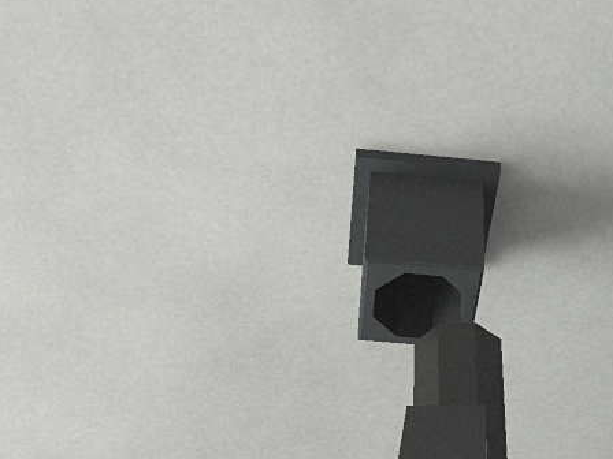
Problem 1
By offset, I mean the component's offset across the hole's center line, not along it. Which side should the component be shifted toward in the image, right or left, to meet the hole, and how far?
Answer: Left, 4.9 mm
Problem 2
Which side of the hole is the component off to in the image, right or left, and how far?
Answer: Right, 4.9 mm
